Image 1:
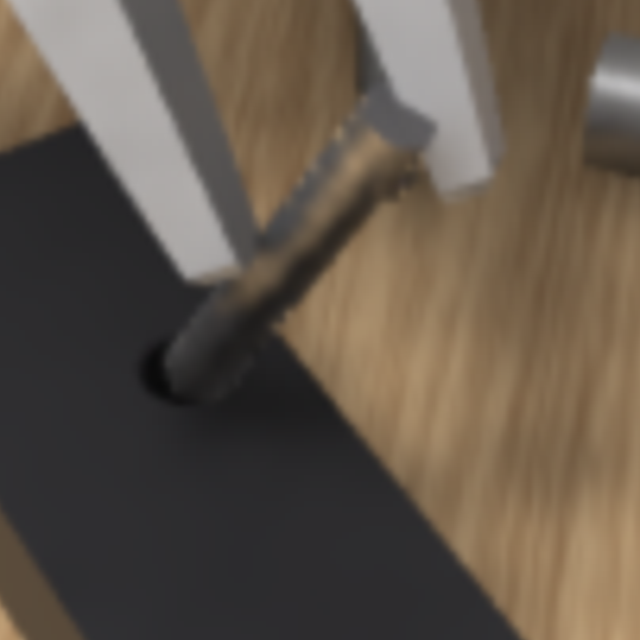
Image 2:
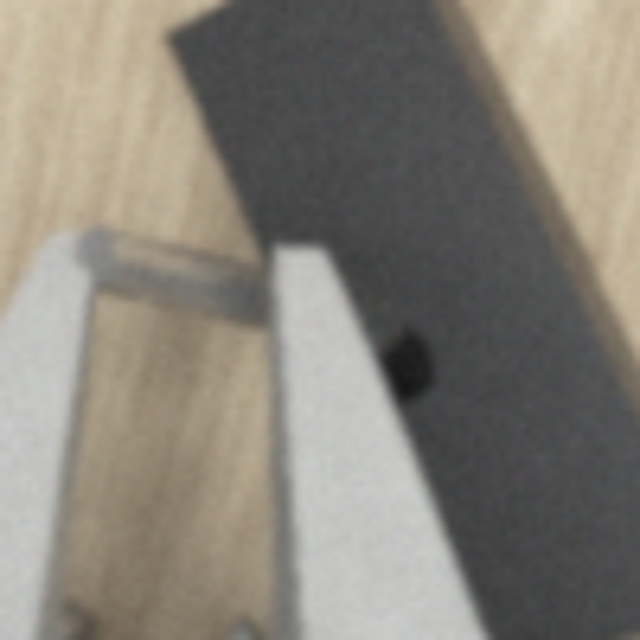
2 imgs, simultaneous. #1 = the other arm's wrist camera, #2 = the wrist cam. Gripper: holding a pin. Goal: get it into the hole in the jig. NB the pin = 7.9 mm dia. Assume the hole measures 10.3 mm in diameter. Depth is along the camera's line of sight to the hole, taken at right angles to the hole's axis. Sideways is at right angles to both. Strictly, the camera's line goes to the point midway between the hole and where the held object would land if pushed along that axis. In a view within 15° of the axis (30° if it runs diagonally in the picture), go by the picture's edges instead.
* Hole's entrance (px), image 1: (186, 367)
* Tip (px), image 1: (182, 391)
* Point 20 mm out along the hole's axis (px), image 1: (181, 239)
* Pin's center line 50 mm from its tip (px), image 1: (376, 145)
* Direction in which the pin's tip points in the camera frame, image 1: [-0.41, 0.60, 0.69]
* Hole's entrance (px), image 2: (395, 366)
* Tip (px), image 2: (397, 331)
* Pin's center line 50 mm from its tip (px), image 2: (126, 266)
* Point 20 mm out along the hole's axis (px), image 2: (351, 382)
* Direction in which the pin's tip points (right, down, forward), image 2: [0.78, 0.24, 0.58]
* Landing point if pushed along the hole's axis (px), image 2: (400, 330)
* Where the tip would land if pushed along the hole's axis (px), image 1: (182, 400)
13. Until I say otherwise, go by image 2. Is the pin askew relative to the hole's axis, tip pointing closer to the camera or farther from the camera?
Closer
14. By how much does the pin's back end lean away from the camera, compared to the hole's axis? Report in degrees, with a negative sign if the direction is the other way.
19
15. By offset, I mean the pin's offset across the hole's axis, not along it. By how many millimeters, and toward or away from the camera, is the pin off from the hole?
2.4 mm toward the camera.
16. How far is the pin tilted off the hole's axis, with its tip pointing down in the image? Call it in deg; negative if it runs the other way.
20
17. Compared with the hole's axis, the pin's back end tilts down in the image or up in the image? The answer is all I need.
Up
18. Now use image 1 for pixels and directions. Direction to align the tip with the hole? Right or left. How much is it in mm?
Right, 0.6 mm
